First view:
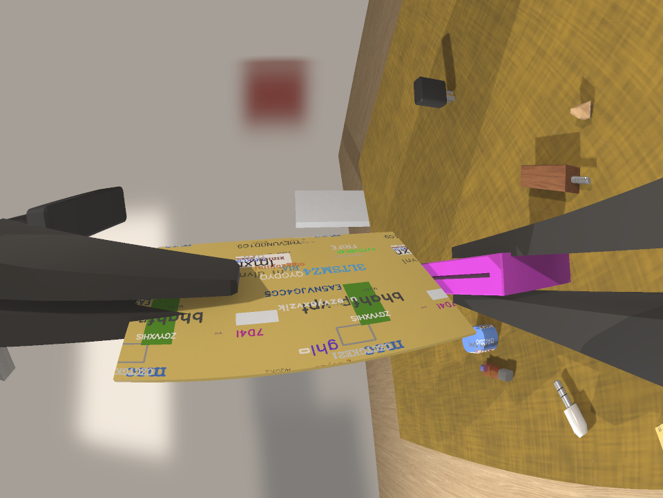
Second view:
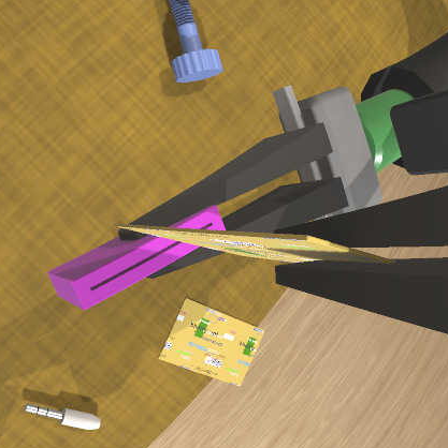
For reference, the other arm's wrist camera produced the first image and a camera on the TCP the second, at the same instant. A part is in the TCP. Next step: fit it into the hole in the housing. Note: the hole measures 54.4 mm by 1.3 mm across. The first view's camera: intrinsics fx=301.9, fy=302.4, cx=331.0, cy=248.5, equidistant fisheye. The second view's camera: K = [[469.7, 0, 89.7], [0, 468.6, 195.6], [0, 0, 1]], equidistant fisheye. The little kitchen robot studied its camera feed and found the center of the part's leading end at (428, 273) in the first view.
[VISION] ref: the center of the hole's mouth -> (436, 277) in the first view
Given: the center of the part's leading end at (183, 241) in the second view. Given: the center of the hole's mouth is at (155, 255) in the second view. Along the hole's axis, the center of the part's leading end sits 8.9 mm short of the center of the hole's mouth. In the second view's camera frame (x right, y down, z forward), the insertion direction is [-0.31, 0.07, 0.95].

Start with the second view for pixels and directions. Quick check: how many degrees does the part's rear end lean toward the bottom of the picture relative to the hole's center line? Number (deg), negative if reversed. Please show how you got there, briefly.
Tip at (183, 241)
50 mm back along its center line: (279, 251)
If it were straight, that would be at (277, 244)
The difference has a component of 6.7 px toward the bottom of the picture
At about 3.83 px/mm, that's 6.7 / 3.83 = 1.7 mm
Its rear end leans asin(1.7 / 50) = 2° that way, so its tip points toward the top of the picture
Final answer: 2
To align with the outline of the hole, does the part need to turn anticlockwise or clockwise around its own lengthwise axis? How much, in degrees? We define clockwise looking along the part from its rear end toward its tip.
anticlockwise, 37°
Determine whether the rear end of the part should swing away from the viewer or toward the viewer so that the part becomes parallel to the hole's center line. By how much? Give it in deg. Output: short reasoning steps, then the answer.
If it were straight, the part would be seen about 30° from end-on
It's seen about 31° from end-on
Its rear end leans 31 - 30 = 1° away from the viewer, so its tip points toward the viewer
Final answer: toward, 1°
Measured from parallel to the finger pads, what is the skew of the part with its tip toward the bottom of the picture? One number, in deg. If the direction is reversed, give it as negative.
-4
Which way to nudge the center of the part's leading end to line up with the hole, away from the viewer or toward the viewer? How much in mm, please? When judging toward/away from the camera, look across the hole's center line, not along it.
toward, 6.4 mm
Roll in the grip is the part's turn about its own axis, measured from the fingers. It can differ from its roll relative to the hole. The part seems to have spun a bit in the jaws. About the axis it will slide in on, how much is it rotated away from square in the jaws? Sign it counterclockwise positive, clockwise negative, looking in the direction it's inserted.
-15°
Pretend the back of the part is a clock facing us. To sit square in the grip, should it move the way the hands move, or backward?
It should move backward, 15°.
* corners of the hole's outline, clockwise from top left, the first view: (402, 277), (487, 273), (487, 277), (402, 280)
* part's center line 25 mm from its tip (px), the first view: (353, 282)
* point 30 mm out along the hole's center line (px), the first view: (357, 283)
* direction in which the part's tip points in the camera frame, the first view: [0.96, -0.07, 0.26]
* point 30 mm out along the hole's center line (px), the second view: (198, 259)
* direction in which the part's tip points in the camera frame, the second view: [-0.33, 0.03, 0.94]
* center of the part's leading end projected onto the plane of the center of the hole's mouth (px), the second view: (171, 240)
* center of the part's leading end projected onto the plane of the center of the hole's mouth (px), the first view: (450, 271)
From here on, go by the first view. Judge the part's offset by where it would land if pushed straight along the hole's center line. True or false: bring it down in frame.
True
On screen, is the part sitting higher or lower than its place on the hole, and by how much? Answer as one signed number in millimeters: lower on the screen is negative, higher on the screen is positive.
+1.7 mm
